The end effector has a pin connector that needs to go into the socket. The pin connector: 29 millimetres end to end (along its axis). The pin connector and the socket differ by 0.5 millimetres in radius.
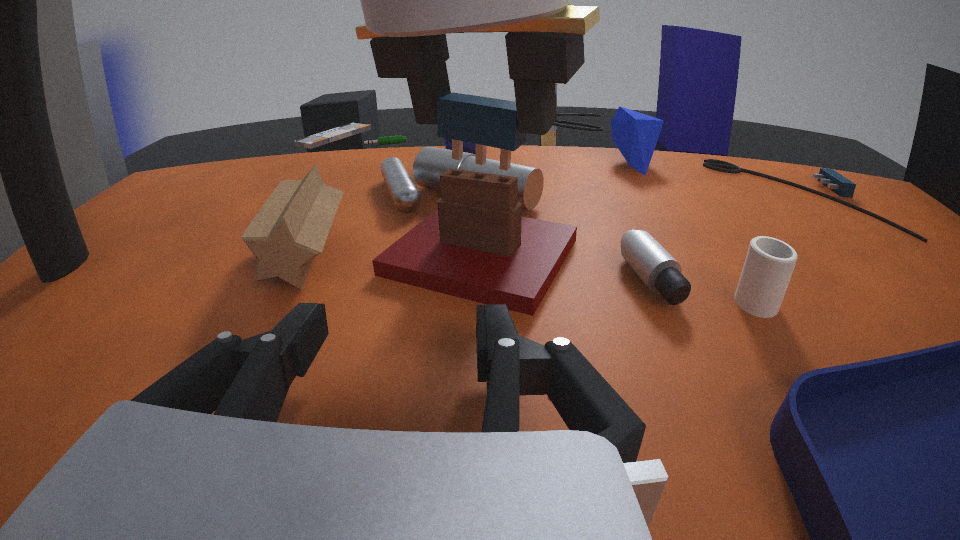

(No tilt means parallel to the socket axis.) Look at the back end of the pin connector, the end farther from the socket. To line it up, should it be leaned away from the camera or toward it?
Away
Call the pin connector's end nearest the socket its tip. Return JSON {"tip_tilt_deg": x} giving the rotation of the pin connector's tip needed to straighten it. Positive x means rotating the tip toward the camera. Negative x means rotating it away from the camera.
{"tip_tilt_deg": 5.6}
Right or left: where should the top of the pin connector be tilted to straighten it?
left
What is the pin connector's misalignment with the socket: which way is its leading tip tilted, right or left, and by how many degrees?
Left, 2.6 degrees
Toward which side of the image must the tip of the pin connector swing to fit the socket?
Right
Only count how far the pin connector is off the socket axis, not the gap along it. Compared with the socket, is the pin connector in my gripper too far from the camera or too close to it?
It's too far from the camera.
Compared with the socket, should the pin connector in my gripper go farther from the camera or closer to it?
It should go closer to the camera.
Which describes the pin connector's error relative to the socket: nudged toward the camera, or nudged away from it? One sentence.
It's nudged away from the camera.
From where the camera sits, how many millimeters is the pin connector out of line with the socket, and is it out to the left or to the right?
1.3 mm, to the right
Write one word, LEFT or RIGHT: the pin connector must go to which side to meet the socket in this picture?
LEFT
